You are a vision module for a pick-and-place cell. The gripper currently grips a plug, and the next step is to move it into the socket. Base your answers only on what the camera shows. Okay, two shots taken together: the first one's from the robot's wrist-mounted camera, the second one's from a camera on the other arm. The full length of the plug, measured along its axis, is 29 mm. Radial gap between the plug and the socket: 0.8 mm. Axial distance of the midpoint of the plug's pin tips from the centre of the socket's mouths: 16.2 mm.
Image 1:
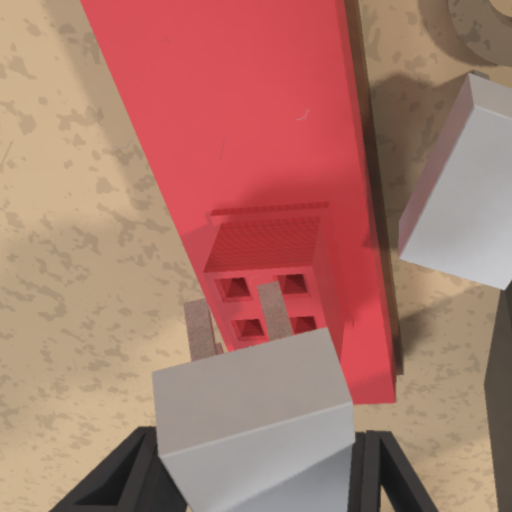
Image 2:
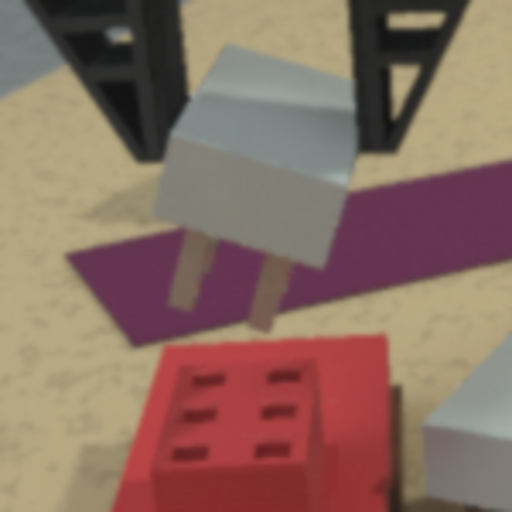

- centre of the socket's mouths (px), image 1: (276, 328)
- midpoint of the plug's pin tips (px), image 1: (245, 342)
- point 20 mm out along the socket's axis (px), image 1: (259, 405)
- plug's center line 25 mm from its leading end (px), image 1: (272, 465)
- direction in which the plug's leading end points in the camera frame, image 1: [-0.31, -0.71, 0.64]
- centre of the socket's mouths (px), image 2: (238, 410)
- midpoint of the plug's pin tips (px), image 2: (236, 276)
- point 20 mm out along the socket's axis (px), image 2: (224, 287)
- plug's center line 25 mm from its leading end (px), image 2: (275, 133)
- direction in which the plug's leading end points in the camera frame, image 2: [-0.27, 0.78, 0.57]
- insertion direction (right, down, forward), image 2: [0.06, 0.88, 0.47]
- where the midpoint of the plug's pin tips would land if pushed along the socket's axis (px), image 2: (247, 370)
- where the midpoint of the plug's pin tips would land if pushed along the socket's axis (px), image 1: (261, 282)
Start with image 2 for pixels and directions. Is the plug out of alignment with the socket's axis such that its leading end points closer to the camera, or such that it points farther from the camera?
farther
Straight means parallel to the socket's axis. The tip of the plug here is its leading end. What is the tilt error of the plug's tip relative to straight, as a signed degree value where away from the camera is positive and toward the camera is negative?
+10.1°
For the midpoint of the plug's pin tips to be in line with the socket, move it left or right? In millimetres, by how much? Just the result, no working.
left, 2.1 mm
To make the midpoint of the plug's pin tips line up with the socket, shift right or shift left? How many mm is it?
left, 2.1 mm
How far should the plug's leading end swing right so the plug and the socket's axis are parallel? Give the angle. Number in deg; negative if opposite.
+18.2
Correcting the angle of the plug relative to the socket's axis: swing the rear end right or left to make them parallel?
left
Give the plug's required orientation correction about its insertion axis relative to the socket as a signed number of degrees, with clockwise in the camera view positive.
-5.2°
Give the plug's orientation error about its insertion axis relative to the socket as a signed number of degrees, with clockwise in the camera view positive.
5.2°
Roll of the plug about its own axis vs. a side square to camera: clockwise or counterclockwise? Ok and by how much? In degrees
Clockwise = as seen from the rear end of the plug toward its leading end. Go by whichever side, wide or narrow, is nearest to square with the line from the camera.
clockwise, 3.7°
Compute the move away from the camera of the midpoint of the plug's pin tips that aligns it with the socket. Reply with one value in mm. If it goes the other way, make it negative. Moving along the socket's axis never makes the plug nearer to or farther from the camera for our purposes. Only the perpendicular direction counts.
-13.6
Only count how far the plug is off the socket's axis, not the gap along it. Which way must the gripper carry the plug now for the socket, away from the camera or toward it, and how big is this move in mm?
Toward the camera, 13.6 mm.
